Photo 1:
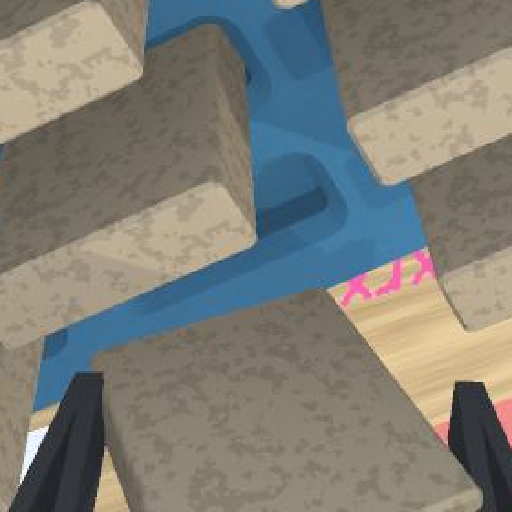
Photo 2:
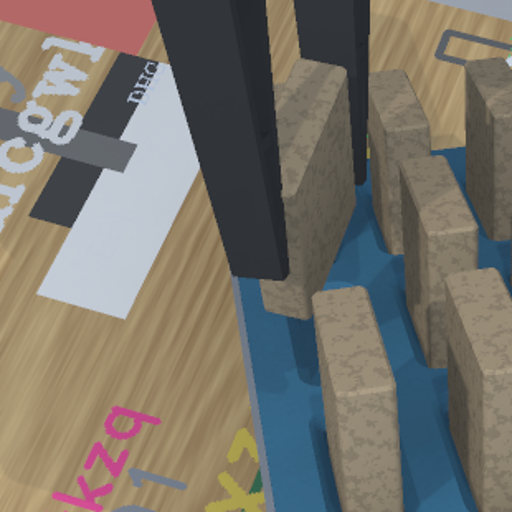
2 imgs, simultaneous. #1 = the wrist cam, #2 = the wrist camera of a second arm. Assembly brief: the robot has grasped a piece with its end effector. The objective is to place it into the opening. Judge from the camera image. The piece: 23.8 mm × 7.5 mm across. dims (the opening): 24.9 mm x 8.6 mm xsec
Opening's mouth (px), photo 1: (212, 237)
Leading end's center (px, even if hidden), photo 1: (213, 347)
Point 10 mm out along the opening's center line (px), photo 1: (213, 307)
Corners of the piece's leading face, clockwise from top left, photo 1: (92, 353), (321, 286), (321, 341), (97, 412)
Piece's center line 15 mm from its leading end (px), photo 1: (275, 459)
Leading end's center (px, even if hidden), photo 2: (311, 255)
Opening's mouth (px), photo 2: (328, 330)
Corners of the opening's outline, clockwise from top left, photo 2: (293, 293), (344, 286), (368, 371), (312, 379)
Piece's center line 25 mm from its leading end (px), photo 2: (296, 138)
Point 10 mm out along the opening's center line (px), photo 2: (323, 276)
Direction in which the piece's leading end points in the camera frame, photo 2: [0.01, 0.46, 0.89]
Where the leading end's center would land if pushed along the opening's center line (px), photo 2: (319, 329)
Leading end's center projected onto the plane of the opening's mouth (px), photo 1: (212, 249)

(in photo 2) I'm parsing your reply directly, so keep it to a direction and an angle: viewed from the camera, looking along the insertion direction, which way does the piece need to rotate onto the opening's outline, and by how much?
counterclockwise 27°

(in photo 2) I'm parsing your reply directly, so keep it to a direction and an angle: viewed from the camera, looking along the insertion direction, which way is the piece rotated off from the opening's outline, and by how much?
clockwise 27°

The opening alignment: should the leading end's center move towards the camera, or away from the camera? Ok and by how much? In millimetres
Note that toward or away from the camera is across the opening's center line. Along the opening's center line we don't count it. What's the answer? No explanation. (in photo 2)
Towards, 0.7 mm

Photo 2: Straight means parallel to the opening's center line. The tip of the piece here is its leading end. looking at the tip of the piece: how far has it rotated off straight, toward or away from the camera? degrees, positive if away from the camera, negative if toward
+21°

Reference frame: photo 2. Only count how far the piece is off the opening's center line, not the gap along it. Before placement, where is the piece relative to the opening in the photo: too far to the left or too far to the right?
It's too far to the left.

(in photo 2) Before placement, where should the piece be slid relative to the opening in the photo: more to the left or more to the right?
It should be slid more to the right.

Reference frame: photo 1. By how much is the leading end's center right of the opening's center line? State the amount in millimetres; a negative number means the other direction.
-0.1
